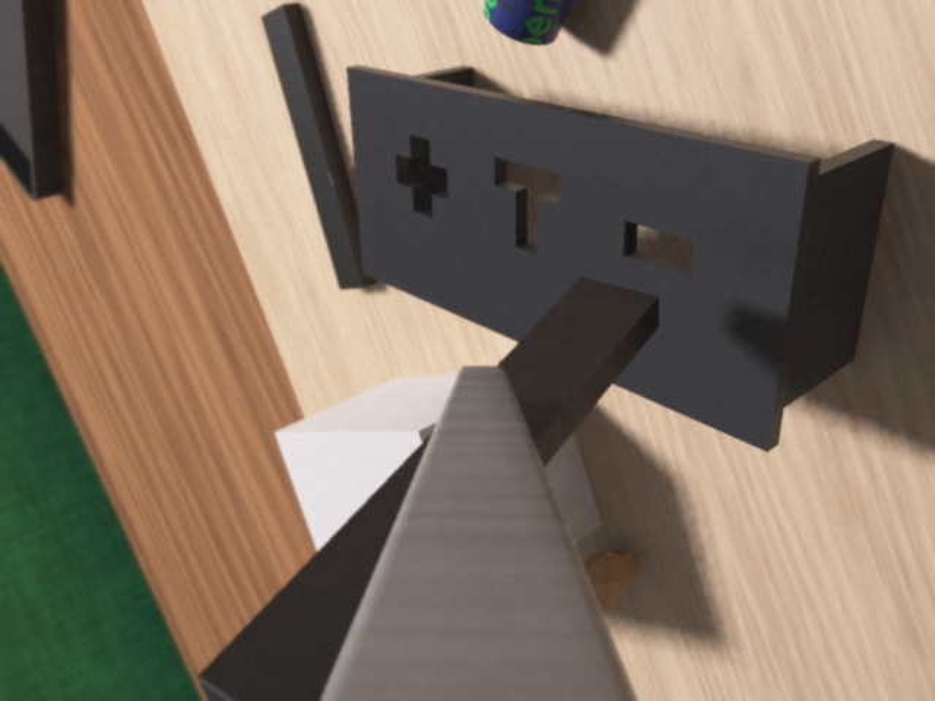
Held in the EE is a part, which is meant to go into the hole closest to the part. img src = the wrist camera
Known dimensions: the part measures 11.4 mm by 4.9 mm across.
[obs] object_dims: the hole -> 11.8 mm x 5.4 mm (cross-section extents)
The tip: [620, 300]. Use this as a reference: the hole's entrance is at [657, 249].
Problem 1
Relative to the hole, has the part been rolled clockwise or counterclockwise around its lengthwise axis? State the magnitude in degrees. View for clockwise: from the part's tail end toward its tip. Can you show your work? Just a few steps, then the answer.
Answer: Across its tip, its midline runs from [583, 290] to [659, 310]
Matched to the hole, that would run from [583, 291] to [659, 309]
So it's rolled about 2° clockwise
Final answer: Clockwise, 2°

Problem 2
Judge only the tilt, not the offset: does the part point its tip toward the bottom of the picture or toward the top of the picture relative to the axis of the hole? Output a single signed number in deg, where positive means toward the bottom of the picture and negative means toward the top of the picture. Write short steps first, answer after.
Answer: Tip at [620, 300]
50 mm back along its center line: [391, 559]
If it were straight, that would be at [311, 445]
The difference has a component of 135.9 px toward the bottom of the picture
At about 9.77 px/mm, that's 135.9 / 9.77 = 13.9 mm
Its tail end leans asin(13.9 / 50) = 16° that way, so its tip points toward the top of the picture
Final answer: -16

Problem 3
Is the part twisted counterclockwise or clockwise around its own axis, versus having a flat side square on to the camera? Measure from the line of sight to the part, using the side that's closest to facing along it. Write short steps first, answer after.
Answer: Across its tip, its midline runs from [583, 290] to [659, 310]
Square to the camera, that would run from [588, 272] to [653, 328]
So it's rolled about 34° counterclockwise
Final answer: Counterclockwise

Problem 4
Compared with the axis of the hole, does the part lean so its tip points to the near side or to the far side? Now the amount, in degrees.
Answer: Far side, 2°

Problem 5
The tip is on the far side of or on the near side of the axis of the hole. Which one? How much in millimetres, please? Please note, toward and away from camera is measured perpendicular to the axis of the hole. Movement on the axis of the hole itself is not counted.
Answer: Near side, 2.0 mm

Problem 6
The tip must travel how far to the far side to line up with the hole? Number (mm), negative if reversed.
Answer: 2.0
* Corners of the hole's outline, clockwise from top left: [626, 222], [693, 241], [690, 277], [624, 256]
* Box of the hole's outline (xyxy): [624, 222, 693, 277]
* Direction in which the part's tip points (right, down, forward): [0.57, -0.56, 0.60]
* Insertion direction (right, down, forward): [0.73, -0.33, 0.60]
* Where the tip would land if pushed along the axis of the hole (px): [679, 272]
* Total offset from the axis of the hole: 4.8 mm
